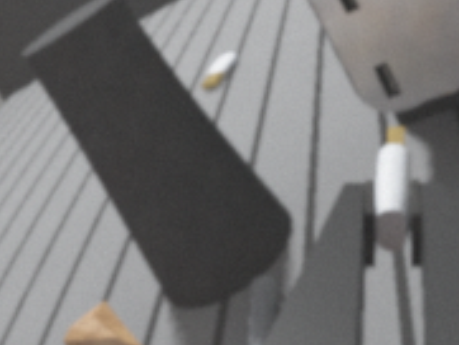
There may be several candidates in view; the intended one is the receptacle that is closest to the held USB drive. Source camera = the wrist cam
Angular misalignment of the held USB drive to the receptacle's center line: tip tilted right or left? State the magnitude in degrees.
3 degrees right
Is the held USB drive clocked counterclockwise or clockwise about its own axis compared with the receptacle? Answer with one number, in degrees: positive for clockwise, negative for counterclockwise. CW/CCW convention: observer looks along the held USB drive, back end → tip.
23
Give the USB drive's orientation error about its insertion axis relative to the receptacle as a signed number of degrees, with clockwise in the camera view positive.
23°
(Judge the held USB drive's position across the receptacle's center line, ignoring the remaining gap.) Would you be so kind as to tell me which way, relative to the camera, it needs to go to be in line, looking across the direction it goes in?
Toward the camera
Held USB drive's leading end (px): (397, 145)
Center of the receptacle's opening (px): (387, 80)
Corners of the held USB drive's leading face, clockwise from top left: (388, 126), (405, 126), (405, 163), (389, 163)
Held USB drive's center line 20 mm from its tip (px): (394, 185)
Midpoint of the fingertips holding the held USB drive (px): (392, 206)
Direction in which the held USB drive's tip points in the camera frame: [0.10, -0.57, 0.82]
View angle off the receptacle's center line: 25 degrees
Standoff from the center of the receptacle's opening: 34 mm
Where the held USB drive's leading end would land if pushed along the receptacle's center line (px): (395, 90)
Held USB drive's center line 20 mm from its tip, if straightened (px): (397, 185)
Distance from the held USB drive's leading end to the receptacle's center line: 4 mm
